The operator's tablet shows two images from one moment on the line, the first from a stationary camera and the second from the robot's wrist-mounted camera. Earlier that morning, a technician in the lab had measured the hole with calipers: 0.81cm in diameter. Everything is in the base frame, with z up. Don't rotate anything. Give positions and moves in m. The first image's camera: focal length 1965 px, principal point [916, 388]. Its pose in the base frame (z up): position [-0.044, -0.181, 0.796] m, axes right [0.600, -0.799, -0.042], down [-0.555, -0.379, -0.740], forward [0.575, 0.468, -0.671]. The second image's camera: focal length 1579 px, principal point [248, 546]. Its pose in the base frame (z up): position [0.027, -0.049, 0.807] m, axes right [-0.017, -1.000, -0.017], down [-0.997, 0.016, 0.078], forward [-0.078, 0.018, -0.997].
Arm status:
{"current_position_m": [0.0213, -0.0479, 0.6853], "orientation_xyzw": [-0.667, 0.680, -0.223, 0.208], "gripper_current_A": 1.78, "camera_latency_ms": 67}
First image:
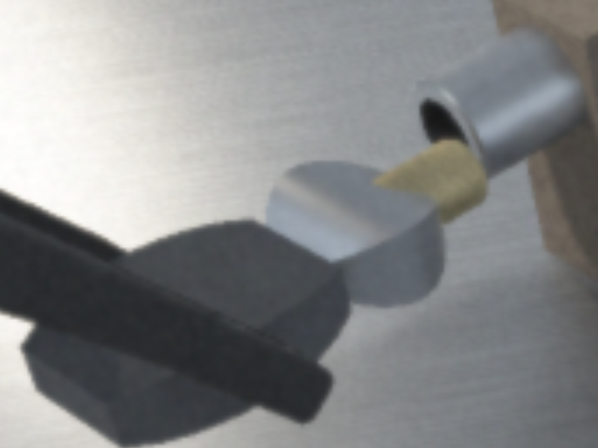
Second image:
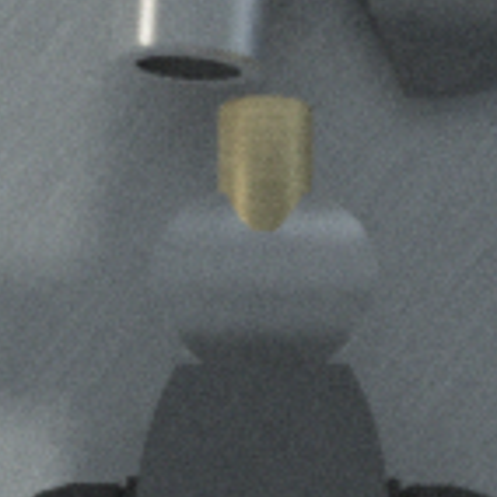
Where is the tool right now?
[0.0213, -0.0479, 0.6853]
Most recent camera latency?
67 ms
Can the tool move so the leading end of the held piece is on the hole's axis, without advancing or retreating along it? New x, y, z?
[0.0219, -0.0419, 0.6855]
